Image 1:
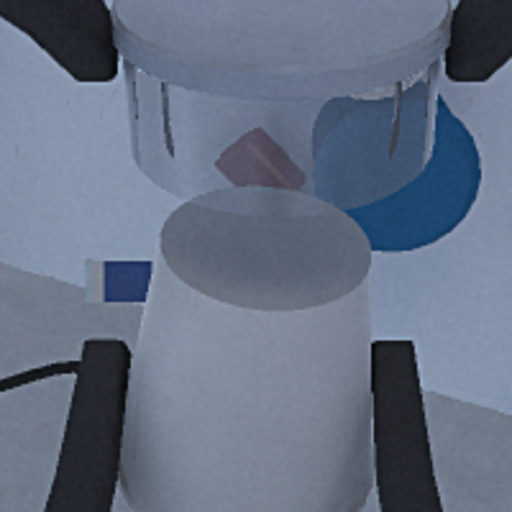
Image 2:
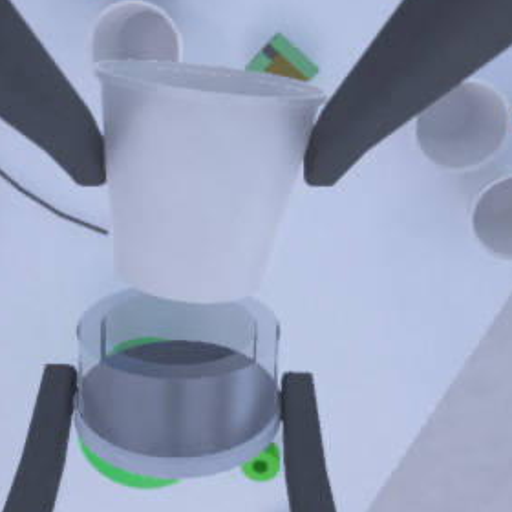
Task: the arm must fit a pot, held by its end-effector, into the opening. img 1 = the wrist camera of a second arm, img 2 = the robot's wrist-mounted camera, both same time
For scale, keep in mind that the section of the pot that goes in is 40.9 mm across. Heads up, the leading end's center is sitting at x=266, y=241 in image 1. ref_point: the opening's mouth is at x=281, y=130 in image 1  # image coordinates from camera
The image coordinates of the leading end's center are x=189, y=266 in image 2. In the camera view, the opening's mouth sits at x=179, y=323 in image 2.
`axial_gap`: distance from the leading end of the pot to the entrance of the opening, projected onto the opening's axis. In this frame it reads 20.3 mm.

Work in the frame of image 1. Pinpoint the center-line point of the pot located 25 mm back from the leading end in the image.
x=255, y=344
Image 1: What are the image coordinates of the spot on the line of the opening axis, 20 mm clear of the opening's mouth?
x=281, y=217
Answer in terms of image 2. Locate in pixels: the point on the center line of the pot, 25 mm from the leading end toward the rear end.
x=199, y=176
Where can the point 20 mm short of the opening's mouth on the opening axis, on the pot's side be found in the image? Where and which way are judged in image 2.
x=180, y=256
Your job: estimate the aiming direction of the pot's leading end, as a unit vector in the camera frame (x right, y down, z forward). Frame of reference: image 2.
[-0.11, 0.96, 0.25]
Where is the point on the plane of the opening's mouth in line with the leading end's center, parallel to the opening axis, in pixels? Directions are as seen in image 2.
x=188, y=336
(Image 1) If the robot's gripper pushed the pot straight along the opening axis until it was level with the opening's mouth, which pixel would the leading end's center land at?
x=265, y=150
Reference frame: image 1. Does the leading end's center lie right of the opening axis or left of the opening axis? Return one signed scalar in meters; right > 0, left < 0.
-0.0030
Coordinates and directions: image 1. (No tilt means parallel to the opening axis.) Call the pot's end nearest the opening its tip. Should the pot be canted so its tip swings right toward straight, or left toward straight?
Left
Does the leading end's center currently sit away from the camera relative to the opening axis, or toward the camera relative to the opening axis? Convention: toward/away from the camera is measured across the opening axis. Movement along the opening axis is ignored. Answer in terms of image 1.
Toward
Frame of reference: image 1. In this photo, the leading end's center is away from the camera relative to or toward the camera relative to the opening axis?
Toward
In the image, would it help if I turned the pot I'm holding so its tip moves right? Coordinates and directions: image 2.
Yes
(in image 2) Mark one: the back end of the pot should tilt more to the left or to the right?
left
